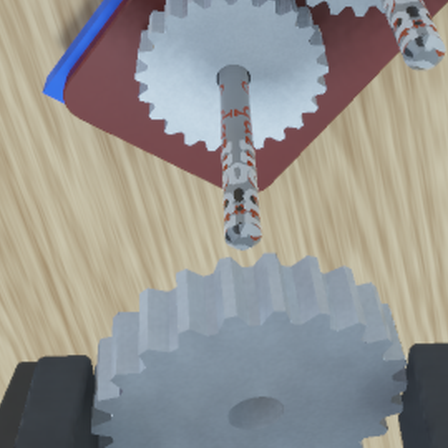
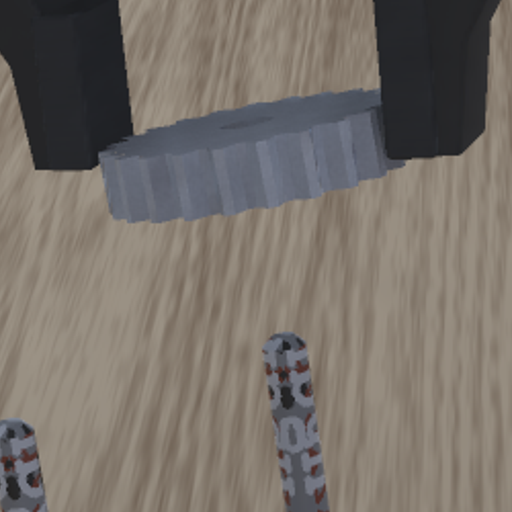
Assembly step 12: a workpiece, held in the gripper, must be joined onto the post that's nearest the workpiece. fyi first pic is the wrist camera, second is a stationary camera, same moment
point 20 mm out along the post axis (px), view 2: [264, 208]

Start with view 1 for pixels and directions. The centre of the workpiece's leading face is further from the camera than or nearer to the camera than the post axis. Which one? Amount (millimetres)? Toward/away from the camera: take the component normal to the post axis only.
nearer, 1.6 mm
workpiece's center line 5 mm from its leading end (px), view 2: [253, 152]
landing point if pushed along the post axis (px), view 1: [241, 237]
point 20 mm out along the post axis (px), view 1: [249, 338]
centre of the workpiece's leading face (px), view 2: [259, 185]
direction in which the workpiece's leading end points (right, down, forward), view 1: [-0.17, -0.56, 0.81]
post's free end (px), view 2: [282, 335]
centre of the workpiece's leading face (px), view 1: [248, 354]
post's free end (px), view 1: [243, 243]
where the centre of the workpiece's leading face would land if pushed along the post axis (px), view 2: [281, 338]
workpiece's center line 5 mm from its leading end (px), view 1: [252, 384]

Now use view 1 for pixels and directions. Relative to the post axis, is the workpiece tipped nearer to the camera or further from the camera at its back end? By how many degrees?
further, 1.4°

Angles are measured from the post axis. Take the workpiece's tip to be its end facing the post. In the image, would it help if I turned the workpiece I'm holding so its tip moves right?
Yes

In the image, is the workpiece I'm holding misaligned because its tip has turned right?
No
